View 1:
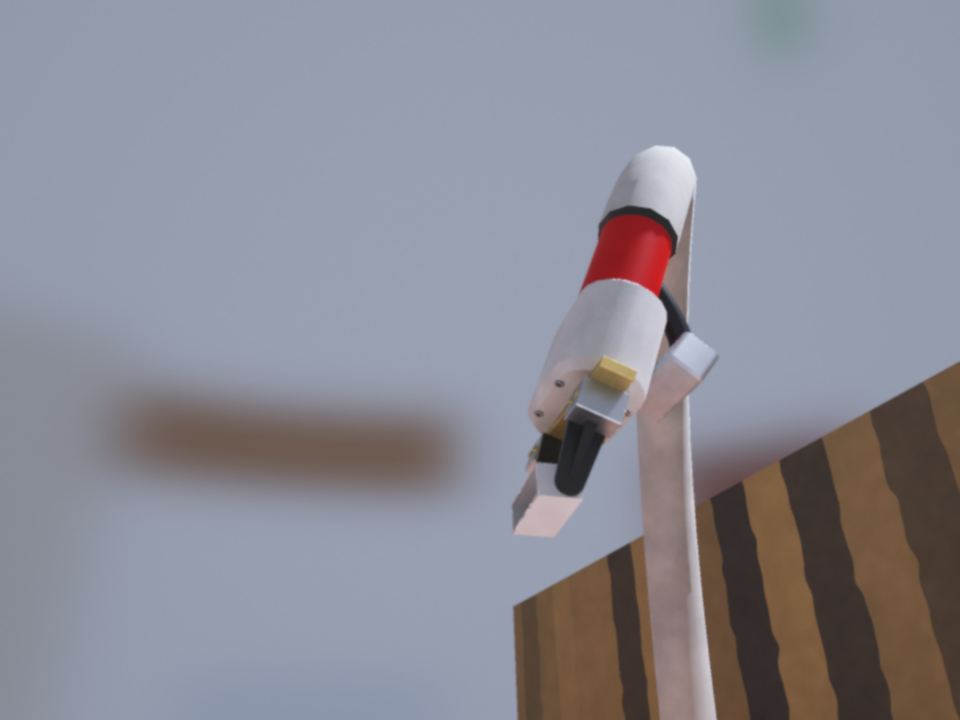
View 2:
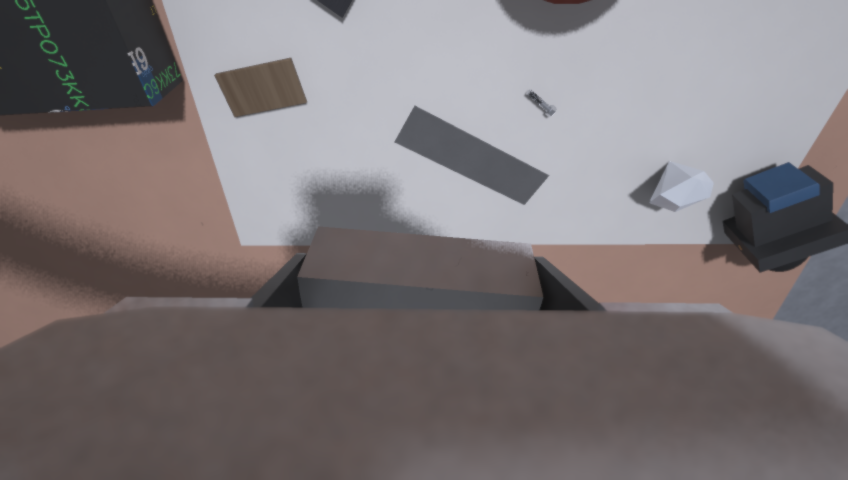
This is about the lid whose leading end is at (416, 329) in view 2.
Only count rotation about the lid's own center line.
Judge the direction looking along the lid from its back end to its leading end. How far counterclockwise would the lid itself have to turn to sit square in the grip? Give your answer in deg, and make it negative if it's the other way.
4
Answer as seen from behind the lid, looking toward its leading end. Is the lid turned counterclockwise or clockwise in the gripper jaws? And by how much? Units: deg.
4° clockwise
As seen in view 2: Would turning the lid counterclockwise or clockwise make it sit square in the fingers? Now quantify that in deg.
4° counterclockwise
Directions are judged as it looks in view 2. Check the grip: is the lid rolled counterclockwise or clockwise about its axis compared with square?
clockwise
